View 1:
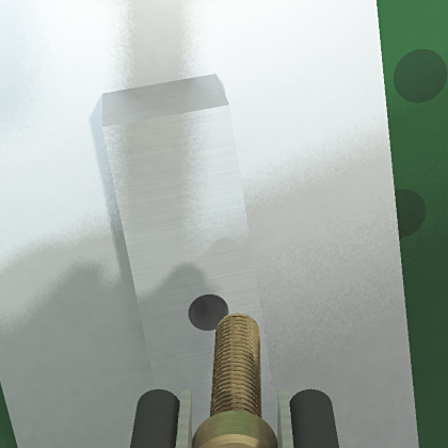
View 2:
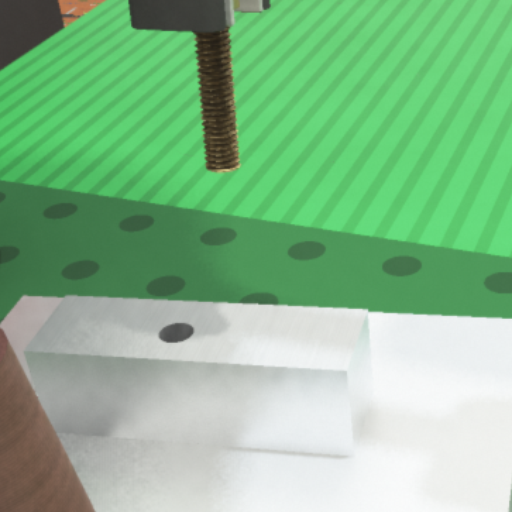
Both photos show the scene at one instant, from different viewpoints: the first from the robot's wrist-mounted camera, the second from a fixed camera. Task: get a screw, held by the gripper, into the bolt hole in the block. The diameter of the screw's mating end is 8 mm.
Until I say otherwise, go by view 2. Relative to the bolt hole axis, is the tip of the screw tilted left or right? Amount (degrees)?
4.3 deg left
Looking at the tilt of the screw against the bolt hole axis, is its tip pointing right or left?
Left
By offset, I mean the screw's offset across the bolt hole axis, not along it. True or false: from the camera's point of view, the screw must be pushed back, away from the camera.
True
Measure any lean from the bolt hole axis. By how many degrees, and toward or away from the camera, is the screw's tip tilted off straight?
6.7 degrees, toward the camera.
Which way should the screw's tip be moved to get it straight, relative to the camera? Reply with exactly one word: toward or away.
away
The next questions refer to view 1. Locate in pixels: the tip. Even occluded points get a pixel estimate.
[237, 332]
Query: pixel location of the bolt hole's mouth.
[208, 312]
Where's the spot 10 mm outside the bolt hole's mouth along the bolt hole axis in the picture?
[213, 334]
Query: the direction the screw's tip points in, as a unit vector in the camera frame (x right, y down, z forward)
[0.01, -0.33, 0.94]
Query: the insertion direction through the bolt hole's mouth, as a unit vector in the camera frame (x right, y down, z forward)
[-0.12, -0.34, 0.93]
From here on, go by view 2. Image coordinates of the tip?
[223, 167]
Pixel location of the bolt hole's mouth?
[176, 332]
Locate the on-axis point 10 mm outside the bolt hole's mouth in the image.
[169, 300]
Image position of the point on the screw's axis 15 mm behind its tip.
[217, 100]
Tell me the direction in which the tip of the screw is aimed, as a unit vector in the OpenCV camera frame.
[0.03, 0.86, 0.50]
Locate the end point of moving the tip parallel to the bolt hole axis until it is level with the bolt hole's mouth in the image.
[250, 345]
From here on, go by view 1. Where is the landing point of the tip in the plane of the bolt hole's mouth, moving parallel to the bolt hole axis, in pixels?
[210, 225]
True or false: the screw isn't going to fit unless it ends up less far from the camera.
False
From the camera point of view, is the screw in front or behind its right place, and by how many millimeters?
In front, 21.0 mm
